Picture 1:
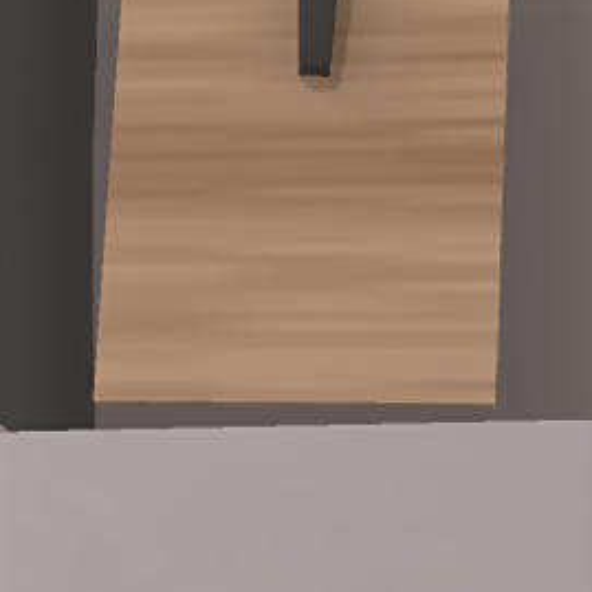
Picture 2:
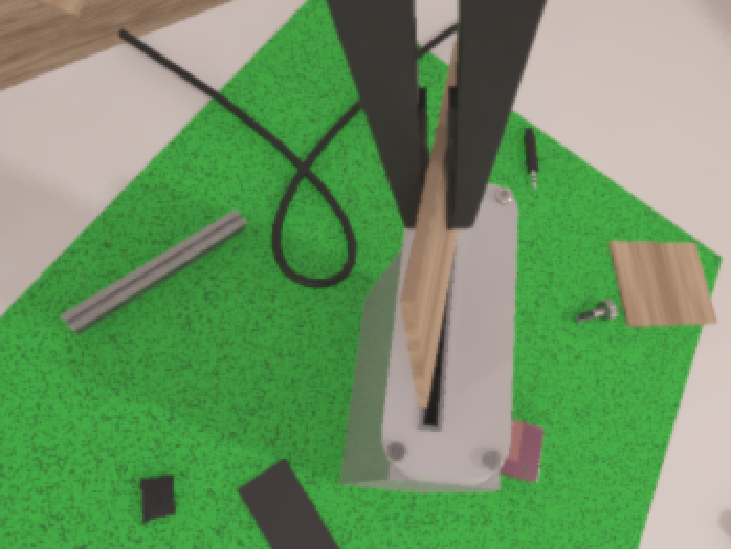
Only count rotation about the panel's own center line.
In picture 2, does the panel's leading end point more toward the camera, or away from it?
away
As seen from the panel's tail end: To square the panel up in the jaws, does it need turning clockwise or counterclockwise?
counterclockwise
